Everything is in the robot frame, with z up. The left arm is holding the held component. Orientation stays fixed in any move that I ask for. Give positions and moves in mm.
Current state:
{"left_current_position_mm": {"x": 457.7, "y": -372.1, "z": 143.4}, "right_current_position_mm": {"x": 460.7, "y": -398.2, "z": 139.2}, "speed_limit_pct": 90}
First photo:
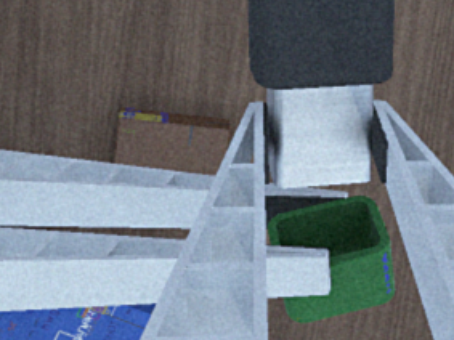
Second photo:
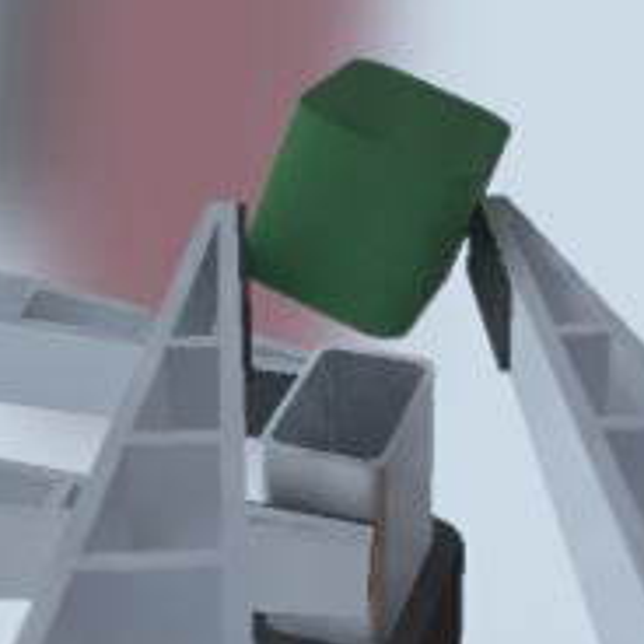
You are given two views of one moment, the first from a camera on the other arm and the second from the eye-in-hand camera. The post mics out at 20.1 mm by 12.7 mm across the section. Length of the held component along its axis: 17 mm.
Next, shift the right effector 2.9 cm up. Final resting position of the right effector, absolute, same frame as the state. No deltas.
{"x": 460.7, "y": -398.2, "z": 168.2}
